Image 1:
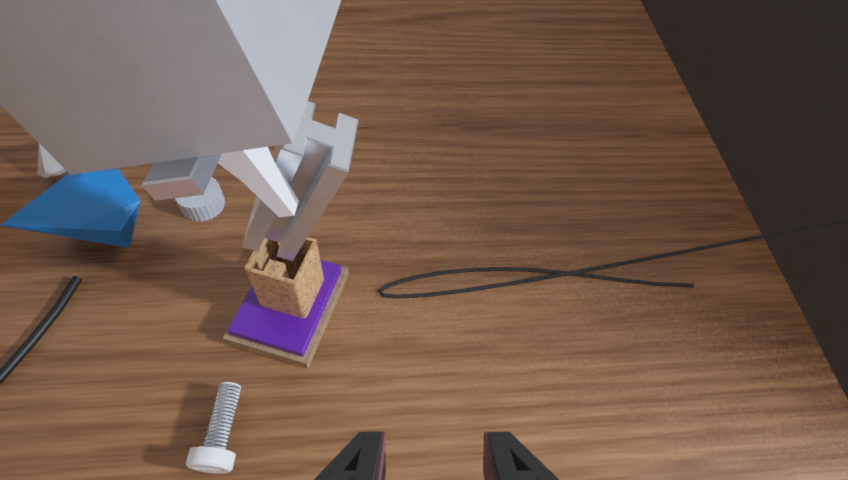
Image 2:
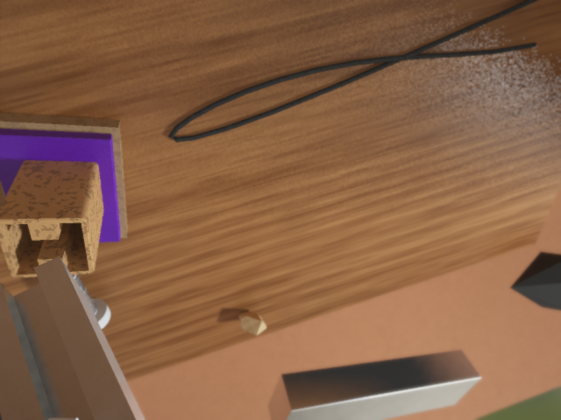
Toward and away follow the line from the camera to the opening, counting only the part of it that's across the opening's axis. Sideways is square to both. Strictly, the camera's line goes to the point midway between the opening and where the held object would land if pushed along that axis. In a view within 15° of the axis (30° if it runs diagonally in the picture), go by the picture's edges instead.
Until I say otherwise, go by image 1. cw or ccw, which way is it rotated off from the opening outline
ccw
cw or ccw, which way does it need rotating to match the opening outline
cw
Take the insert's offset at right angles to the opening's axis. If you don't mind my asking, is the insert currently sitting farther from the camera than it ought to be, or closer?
closer
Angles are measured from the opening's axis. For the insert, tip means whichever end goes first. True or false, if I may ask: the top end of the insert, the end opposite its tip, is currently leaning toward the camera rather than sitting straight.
True
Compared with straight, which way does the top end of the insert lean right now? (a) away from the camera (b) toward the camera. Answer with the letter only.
b
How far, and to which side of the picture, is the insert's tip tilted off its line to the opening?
18° to the left
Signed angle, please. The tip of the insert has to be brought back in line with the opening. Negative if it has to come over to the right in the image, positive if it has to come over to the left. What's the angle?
-18°
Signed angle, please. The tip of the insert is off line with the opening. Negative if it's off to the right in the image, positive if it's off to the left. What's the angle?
18°
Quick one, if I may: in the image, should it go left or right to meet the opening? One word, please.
right
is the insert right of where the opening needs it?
no
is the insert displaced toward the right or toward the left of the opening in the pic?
toward the left
